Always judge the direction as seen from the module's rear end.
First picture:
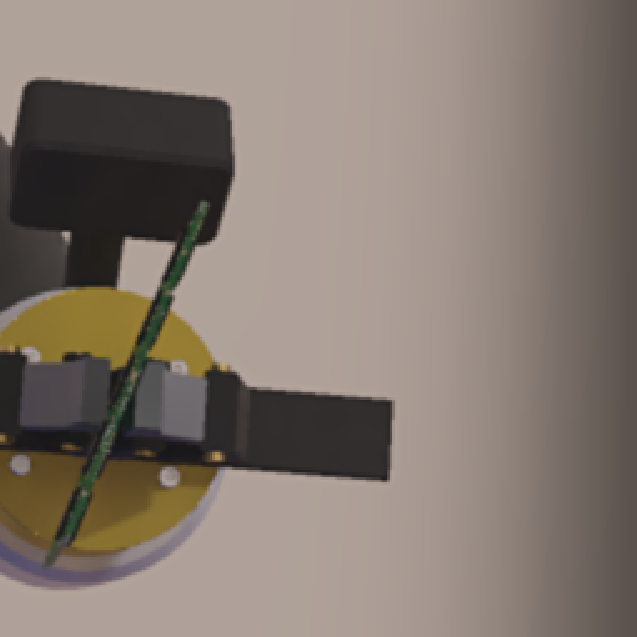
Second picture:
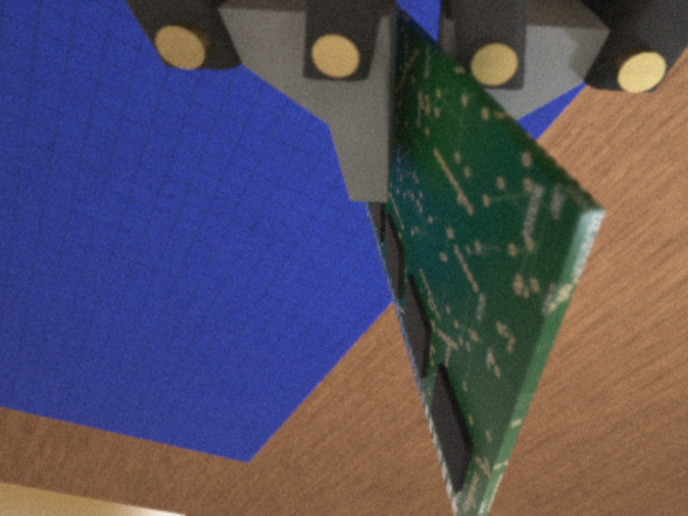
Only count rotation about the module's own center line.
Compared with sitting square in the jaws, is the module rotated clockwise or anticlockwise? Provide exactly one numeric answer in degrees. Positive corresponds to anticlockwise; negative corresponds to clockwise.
18
